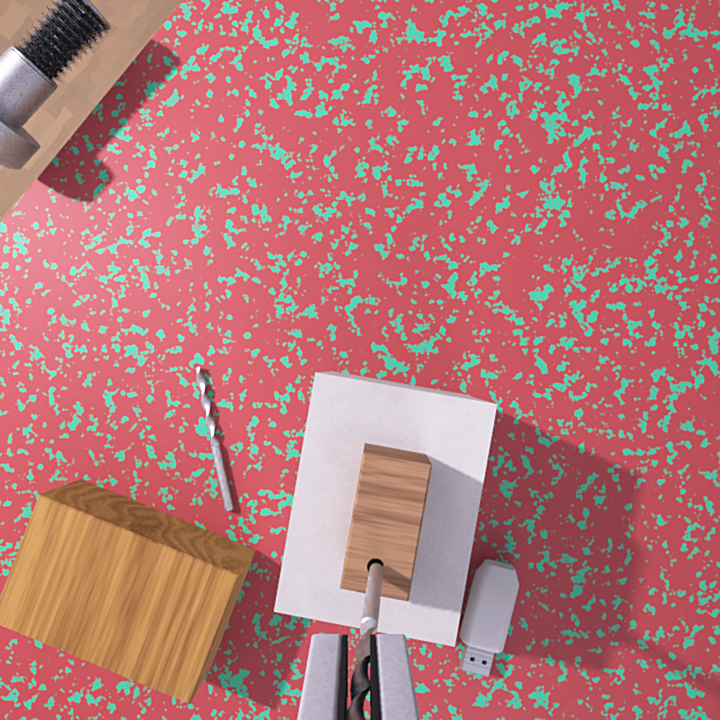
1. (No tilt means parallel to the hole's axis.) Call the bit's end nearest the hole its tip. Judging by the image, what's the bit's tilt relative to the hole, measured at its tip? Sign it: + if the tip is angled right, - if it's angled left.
3°
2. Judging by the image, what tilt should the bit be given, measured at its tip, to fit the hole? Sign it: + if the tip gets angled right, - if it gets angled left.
-3°
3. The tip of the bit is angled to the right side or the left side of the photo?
It is angled to the right side.
